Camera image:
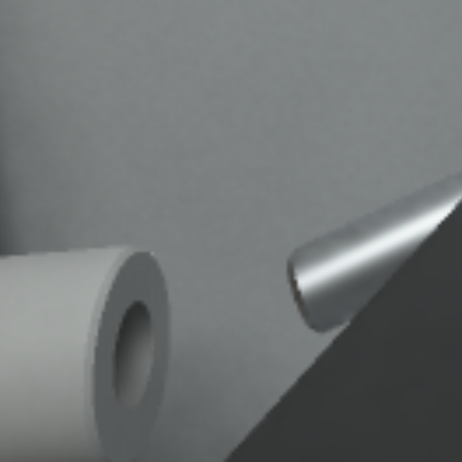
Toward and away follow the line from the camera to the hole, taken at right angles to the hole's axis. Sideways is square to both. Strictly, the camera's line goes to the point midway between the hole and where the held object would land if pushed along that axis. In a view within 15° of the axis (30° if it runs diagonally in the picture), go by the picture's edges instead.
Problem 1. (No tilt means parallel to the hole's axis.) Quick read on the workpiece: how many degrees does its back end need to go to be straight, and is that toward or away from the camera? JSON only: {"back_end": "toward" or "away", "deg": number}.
{"back_end": "toward", "deg": 5}
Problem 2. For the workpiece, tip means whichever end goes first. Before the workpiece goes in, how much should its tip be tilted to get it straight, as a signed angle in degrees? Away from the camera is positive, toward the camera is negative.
+5°
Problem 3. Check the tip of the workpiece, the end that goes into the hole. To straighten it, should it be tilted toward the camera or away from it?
Away from it
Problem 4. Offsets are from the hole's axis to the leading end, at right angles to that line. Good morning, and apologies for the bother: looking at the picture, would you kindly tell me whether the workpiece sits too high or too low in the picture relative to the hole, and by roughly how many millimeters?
Too high, by 3 mm
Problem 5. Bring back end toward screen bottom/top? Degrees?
Toward screen bottom, 20°
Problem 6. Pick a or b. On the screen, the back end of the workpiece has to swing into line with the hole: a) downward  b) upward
a
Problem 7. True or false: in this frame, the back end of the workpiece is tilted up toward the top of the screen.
True
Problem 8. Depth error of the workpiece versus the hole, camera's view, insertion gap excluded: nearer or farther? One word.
nearer
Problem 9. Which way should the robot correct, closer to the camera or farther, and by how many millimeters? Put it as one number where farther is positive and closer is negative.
+5 mm
